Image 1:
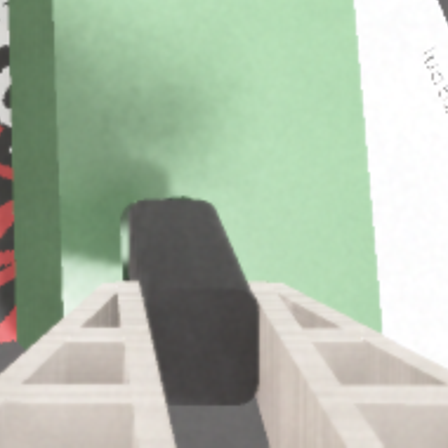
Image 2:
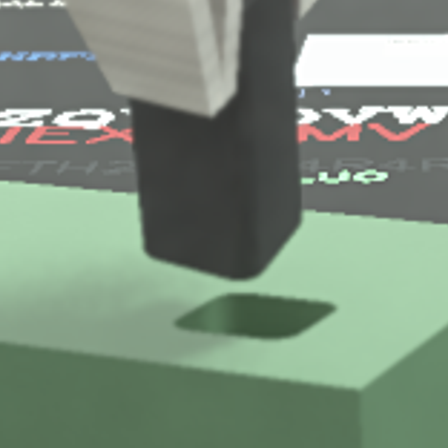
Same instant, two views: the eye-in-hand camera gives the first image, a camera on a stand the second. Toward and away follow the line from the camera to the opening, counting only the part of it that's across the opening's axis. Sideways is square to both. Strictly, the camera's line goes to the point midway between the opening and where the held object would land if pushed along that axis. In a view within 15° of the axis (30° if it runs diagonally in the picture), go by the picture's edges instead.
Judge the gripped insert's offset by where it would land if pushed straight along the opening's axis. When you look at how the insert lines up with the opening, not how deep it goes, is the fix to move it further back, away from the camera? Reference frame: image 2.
Yes
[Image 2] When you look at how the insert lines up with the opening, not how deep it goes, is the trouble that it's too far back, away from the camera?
No
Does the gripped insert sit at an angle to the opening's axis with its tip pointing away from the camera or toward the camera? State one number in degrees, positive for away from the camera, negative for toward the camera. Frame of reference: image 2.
22
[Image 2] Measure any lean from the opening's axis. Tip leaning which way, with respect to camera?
Away from the camera.
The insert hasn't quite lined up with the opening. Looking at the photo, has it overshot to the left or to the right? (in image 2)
It has overshot to the left.
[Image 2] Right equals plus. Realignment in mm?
3 mm
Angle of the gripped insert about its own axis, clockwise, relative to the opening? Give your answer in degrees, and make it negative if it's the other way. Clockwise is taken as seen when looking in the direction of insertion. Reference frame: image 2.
1
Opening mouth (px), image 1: (162, 244)
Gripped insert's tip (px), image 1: (173, 244)
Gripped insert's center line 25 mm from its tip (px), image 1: (197, 334)
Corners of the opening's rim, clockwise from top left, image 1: (119, 202), (199, 194), (204, 286), (123, 297)
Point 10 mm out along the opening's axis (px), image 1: (194, 260)
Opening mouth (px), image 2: (255, 315)
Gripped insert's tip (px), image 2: (223, 233)
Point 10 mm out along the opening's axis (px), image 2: (252, 212)
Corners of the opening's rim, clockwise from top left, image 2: (161, 327), (227, 290), (347, 303), (287, 343)
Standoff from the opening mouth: 8 mm
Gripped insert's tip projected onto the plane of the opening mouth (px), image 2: (226, 319)
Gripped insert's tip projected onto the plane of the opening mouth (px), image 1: (147, 232)
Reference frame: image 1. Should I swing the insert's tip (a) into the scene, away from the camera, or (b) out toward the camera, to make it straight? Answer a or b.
b
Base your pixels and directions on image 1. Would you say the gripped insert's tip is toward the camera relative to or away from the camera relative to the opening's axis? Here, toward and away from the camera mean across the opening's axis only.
Toward
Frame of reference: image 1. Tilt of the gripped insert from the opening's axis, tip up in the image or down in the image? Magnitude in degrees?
Up, 17°
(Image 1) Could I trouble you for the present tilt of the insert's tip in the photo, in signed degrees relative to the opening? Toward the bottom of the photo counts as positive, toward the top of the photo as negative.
-17°
